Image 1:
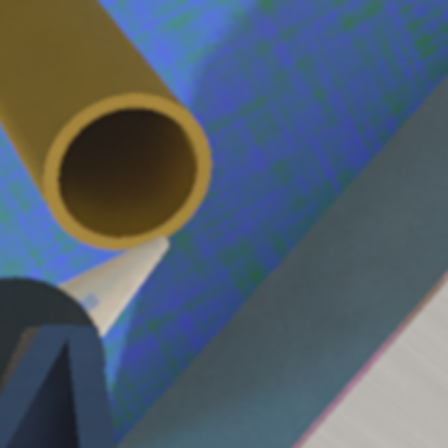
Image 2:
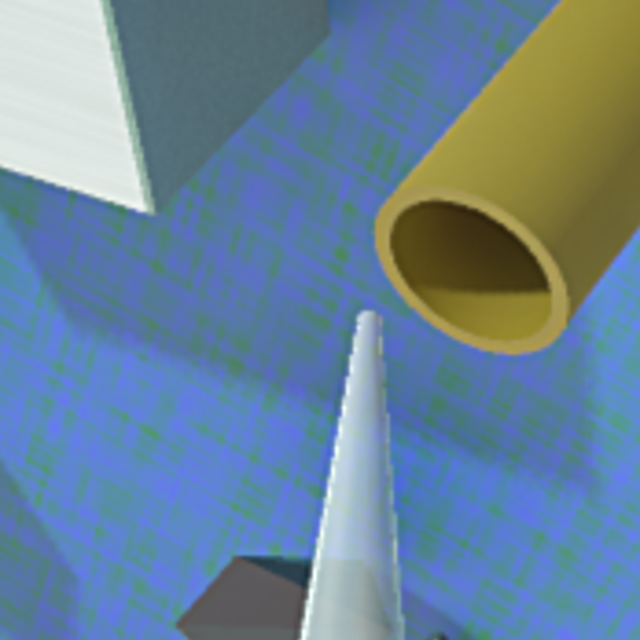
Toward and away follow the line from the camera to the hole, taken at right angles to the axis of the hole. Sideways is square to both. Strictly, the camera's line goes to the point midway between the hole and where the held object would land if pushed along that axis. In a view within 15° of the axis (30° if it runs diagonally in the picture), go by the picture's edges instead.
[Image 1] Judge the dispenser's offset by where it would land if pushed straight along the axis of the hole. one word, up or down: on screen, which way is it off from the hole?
down

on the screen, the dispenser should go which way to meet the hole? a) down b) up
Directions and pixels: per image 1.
b

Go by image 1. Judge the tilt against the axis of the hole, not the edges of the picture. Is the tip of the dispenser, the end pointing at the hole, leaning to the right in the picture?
Yes

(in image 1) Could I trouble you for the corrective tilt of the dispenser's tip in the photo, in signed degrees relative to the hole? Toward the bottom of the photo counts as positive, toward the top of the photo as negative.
-14°

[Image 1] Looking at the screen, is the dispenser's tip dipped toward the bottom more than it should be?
Yes
